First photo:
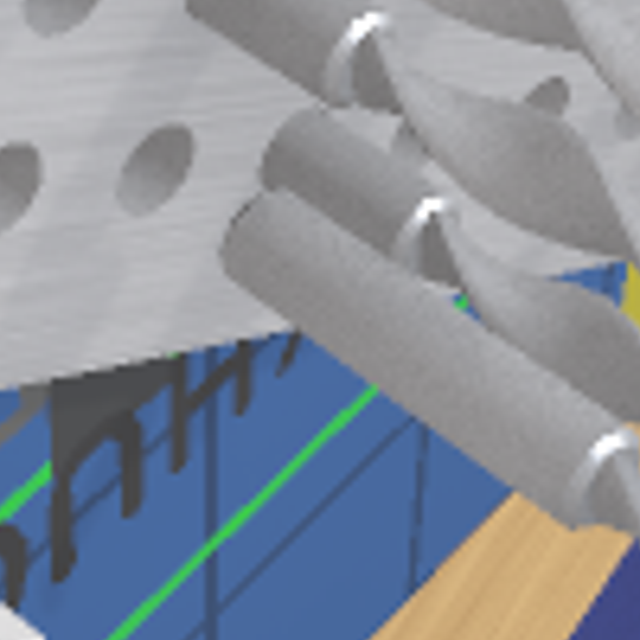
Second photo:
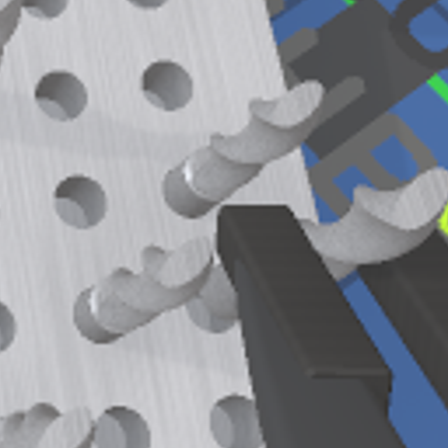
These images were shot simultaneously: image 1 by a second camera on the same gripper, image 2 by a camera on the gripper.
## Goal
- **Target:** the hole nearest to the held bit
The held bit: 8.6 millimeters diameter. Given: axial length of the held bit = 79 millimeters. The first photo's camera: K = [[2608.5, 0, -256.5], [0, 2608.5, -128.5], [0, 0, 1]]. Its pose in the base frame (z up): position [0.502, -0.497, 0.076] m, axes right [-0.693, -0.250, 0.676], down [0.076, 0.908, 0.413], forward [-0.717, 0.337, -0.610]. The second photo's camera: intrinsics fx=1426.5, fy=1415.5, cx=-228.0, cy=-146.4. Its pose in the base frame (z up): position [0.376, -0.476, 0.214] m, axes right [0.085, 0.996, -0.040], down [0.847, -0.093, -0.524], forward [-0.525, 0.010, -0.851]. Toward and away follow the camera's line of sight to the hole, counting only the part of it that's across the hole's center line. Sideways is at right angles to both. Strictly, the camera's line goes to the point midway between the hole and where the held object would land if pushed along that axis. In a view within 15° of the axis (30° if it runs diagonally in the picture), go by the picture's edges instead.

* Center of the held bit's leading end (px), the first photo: (253, 230)
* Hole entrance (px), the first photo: (155, 170)
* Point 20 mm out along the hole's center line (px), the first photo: (331, 297)
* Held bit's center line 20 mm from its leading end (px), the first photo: (442, 366)
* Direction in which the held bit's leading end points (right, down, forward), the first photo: [-0.58, -0.42, 0.70]
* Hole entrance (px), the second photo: (212, 304)
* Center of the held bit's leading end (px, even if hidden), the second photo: (226, 293)
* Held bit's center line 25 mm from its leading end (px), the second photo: (273, 271)
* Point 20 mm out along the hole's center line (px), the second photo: (246, 288)
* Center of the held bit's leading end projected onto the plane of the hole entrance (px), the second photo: (209, 301)
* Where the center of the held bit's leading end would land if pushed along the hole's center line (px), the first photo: (161, 164)
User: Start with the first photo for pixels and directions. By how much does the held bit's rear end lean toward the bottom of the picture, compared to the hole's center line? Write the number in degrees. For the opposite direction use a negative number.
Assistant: 0
